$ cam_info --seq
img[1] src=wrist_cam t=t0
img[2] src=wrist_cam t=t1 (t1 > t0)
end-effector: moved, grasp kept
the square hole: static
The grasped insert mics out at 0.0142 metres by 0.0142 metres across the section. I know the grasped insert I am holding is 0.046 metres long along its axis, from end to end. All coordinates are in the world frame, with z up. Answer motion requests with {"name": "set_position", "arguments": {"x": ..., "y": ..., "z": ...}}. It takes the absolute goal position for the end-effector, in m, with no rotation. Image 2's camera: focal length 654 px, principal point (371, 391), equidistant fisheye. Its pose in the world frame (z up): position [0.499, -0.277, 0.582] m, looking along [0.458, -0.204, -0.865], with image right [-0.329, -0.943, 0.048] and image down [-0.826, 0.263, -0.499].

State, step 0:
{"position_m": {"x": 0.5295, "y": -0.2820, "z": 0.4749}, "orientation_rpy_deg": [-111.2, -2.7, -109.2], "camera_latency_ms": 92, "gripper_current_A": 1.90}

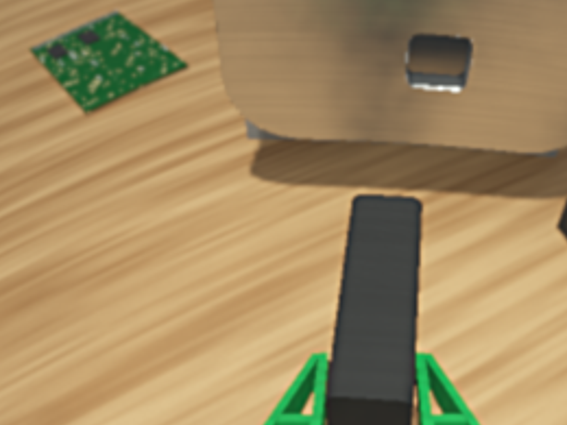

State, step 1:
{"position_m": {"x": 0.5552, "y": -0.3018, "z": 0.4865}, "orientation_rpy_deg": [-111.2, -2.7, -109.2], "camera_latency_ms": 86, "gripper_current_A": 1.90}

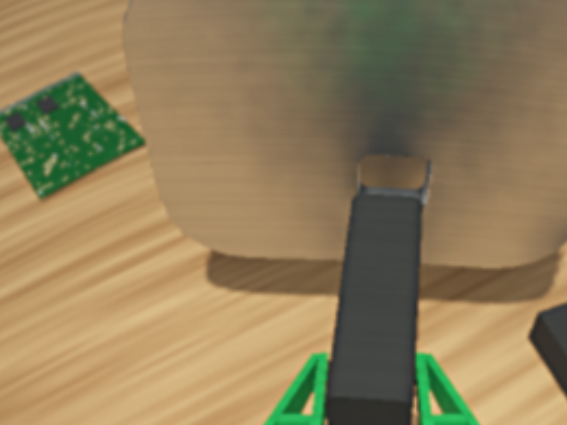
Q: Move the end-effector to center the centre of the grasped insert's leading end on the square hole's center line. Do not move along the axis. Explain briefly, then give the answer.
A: Now at {"x": 0.5552, "y": -0.3018, "z": 0.4865}
Move by {"x": -0.0004, "y": -0.0011, "z": 0.0046}
x: 0.5552 - 0.0004 = 0.5548
y: -0.3018 - 0.0011 = -0.3029
z: 0.4865 + 0.0046 = 0.4911
So: {"name": "set_position", "arguments": {"x": 0.5548, "y": -0.3029, "z": 0.4911}}
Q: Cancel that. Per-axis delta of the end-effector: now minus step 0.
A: {"x": 0.0257, "y": -0.0198, "z": 0.0116}
